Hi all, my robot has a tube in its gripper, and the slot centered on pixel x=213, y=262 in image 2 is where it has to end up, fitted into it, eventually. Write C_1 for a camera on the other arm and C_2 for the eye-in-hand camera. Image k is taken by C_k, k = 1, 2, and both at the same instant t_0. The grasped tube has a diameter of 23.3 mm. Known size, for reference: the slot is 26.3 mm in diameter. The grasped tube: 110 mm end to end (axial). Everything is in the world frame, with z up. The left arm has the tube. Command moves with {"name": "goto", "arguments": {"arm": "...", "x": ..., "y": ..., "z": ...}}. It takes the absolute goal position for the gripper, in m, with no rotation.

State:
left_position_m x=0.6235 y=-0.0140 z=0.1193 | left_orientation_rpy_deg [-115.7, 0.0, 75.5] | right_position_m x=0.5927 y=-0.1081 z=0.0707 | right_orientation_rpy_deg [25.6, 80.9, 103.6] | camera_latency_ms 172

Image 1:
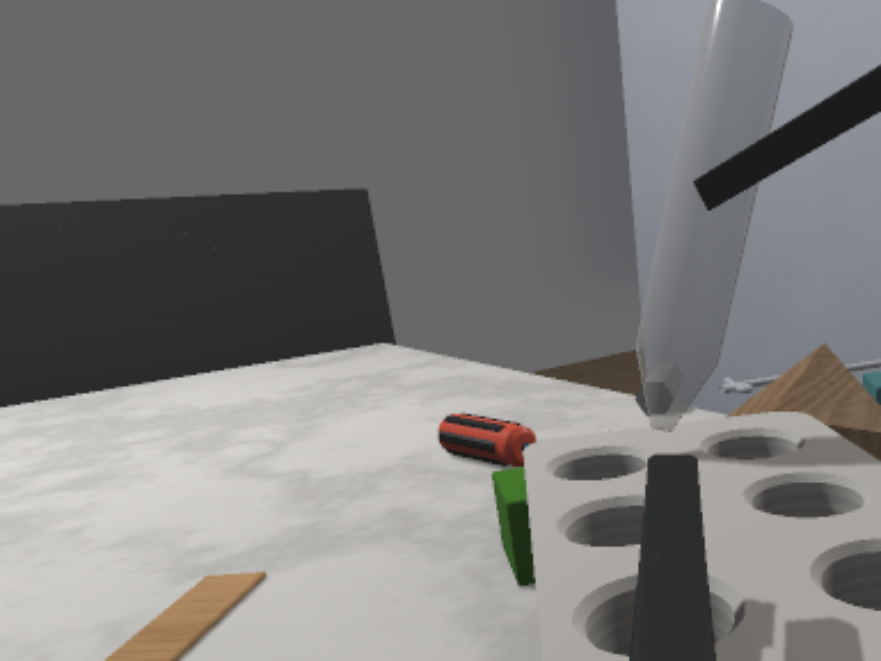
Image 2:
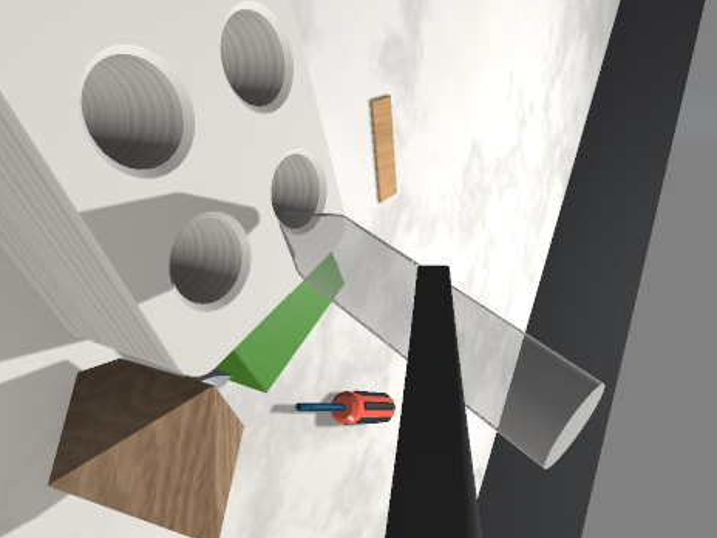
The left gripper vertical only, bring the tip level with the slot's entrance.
{"name": "goto", "arguments": {"arm": "left", "x": 0.6235, "y": -0.0140, "z": 0.1120}}

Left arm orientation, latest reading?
[-115.7, 0.0, 75.5]
